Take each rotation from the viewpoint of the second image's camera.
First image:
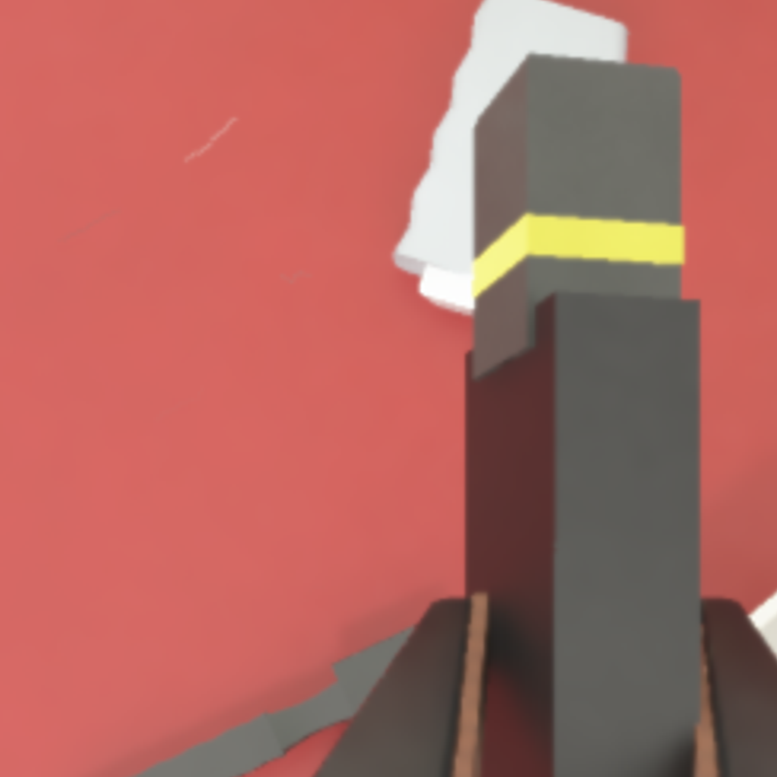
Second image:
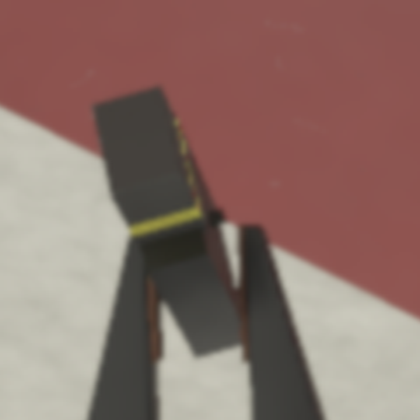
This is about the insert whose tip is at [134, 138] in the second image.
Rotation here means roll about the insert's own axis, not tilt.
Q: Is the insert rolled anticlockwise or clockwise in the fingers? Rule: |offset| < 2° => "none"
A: Anticlockwise

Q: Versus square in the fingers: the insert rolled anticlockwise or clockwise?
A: Anticlockwise
